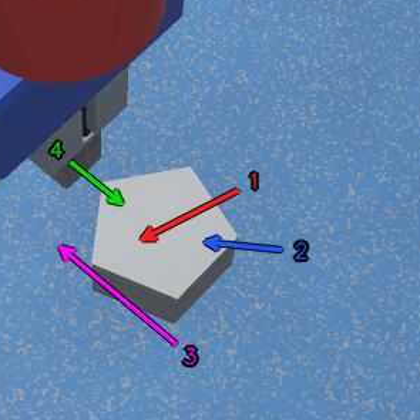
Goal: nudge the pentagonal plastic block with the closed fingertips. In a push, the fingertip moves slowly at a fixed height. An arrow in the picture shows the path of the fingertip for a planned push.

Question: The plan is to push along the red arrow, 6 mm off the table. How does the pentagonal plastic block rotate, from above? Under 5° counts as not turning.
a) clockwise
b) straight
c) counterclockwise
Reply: c
